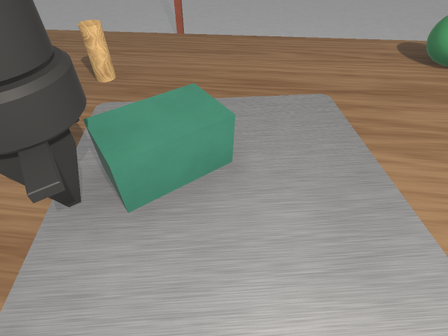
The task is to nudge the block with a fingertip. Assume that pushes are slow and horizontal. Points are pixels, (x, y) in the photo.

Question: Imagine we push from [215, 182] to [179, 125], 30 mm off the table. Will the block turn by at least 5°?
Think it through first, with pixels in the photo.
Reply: In the photo, it goes mostly up.
The center of mass is at [164, 142]. Projected to the push's height, it's at [163, 136].
The push's line passes right of the center of mass.
Pushing up, right of the center of mass, turns it counterclockwise.
Answer: Yes
